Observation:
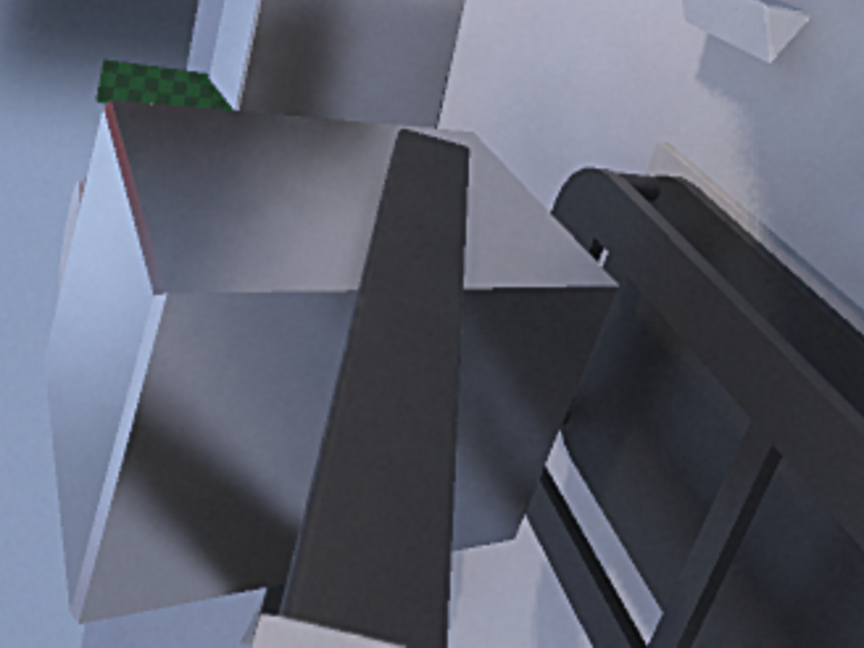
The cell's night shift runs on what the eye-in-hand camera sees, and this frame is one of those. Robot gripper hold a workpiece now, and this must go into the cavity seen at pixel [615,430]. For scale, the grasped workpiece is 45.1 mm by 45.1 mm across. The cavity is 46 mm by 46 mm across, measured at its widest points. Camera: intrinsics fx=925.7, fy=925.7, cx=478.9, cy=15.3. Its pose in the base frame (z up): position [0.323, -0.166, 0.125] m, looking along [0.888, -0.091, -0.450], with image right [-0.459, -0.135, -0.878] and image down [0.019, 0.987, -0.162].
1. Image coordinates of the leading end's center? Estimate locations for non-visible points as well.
(497, 318)

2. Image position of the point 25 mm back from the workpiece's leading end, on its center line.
(359, 323)

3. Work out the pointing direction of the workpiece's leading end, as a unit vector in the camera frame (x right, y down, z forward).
[0.84, 0.14, 0.53]

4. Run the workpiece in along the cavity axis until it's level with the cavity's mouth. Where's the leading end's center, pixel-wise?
(607, 320)

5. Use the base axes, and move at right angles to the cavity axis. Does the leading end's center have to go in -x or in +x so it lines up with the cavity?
-x

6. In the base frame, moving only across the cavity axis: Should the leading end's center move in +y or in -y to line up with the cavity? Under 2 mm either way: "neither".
+y

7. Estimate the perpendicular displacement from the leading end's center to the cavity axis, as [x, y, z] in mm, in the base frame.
[-5.6, 16.8, 0.0]

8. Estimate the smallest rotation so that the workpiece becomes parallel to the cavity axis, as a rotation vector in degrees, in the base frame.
[1, 5, 0]

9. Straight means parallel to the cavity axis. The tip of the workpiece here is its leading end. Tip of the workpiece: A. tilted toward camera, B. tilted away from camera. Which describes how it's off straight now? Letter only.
B

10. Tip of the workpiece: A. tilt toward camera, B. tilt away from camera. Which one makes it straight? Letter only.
A

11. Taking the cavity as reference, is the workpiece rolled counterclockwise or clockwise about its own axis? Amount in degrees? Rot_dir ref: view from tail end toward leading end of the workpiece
0°

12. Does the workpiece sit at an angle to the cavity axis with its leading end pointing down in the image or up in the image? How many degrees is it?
up, 3°

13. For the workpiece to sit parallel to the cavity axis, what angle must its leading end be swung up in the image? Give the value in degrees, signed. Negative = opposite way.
-3
